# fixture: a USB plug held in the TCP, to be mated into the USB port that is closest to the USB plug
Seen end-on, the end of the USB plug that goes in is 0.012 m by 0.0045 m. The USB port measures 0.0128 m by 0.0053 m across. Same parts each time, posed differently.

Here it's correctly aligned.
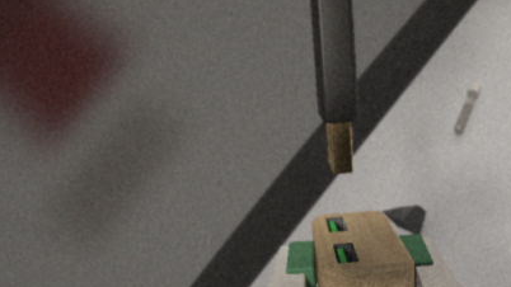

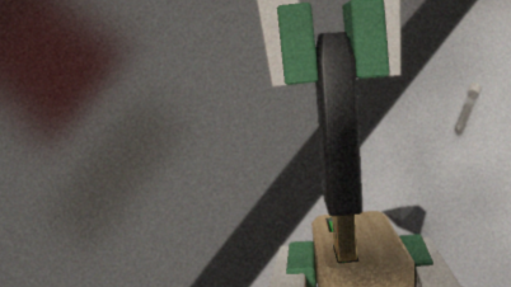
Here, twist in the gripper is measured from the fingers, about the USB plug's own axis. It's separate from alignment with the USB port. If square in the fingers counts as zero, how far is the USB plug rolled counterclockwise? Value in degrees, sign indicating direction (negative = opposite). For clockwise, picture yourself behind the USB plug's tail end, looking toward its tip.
0
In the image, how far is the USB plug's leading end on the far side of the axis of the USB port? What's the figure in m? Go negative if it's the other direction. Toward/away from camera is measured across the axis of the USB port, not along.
0.000
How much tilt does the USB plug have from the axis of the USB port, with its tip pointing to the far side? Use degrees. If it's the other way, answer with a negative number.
0

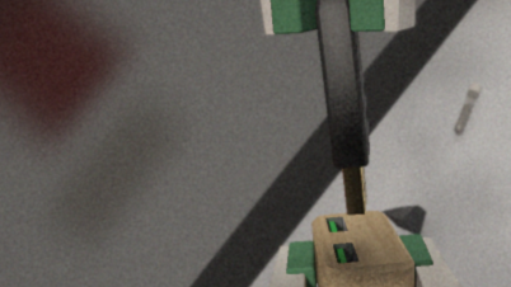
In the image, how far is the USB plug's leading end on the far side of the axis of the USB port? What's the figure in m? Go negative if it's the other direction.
+0.002
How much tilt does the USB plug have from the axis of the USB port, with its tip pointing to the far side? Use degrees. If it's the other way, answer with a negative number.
+4
